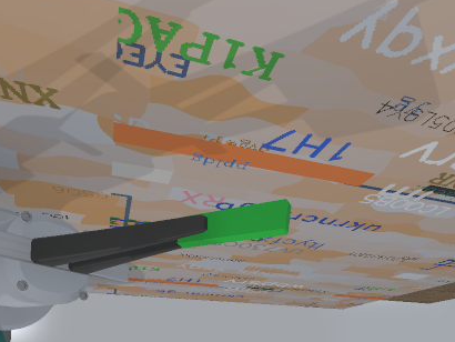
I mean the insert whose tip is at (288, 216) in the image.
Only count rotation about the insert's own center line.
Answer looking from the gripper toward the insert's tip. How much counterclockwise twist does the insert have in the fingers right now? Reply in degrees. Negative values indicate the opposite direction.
12
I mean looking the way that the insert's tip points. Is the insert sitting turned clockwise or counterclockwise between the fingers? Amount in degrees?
12 degrees counterclockwise
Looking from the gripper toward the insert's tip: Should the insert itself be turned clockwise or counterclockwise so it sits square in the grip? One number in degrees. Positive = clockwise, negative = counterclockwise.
12
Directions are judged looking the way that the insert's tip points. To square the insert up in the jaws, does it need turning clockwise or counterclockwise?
clockwise
